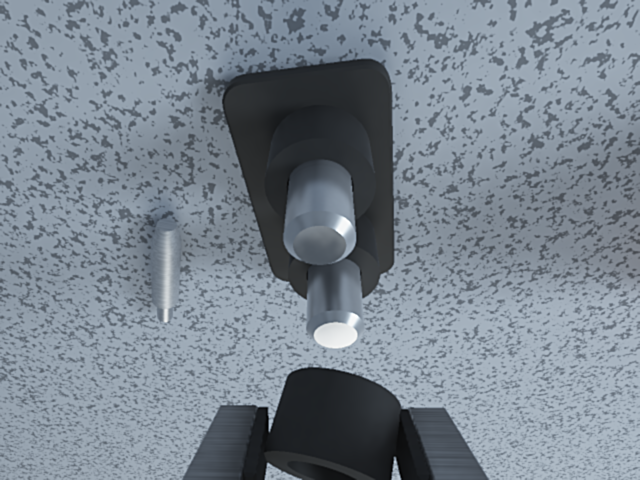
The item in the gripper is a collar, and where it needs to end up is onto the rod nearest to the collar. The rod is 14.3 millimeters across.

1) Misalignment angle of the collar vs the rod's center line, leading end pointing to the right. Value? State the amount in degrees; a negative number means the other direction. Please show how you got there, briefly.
Leading end at (342, 393)
10 mm back along its center line: (331, 441)
If it were straight, that would be at (344, 441)
The difference has a component of 12.6 px to the left
At about 4.98 px/mm, that's 12.6 / 4.98 = 2.5 mm
Its rear end leans asin(2.5 / 10) = 14° that way, so its leading end points to the right
Answer: +14
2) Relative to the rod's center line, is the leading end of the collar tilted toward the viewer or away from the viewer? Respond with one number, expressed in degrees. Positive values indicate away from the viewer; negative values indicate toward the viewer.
-8
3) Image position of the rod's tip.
(335, 335)
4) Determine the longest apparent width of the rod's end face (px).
43 px
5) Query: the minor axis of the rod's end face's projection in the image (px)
25 px
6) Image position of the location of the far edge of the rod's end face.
(336, 347)
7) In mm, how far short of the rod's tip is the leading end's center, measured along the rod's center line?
14.3 mm
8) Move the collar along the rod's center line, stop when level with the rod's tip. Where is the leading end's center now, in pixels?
(340, 338)
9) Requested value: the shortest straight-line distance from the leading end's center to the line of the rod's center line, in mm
1.6 mm
